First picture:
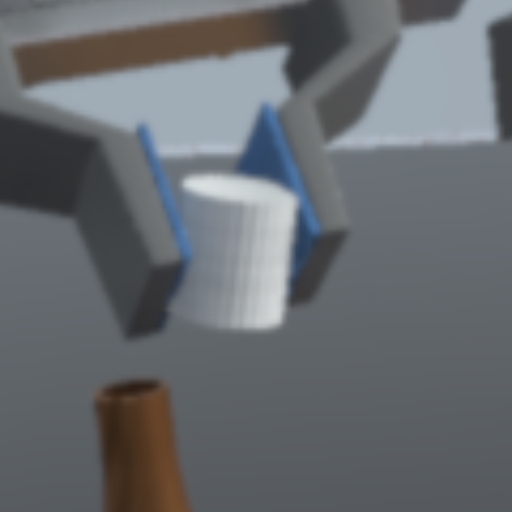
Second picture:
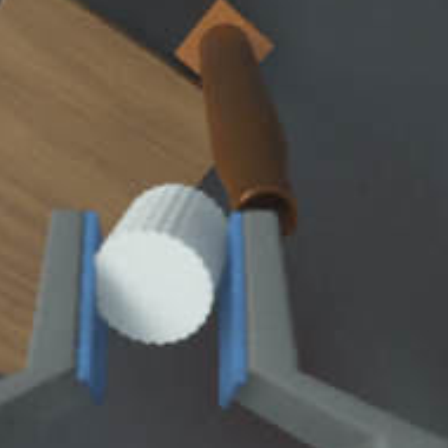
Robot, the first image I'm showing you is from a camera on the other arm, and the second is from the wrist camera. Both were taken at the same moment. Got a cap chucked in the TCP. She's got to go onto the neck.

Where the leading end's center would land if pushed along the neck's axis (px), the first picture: (231, 369)
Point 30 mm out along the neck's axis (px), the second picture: (294, 328)
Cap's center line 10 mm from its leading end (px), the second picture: (163, 262)
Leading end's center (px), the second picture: (176, 235)
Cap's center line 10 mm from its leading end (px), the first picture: (232, 245)
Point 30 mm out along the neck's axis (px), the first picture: (104, 184)
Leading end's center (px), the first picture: (224, 312)
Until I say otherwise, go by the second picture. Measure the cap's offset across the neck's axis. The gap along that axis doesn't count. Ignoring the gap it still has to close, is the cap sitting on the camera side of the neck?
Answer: Yes
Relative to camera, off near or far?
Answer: Near
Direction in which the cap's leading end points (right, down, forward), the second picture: [0.21, -0.45, 0.87]
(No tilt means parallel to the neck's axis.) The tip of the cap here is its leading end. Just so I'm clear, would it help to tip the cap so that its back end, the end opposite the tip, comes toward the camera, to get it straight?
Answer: No
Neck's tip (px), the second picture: (266, 217)
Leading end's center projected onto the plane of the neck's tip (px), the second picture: (176, 209)
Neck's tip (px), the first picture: (130, 388)
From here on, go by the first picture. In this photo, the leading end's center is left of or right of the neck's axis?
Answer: Right
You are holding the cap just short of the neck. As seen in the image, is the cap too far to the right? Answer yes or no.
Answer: Yes
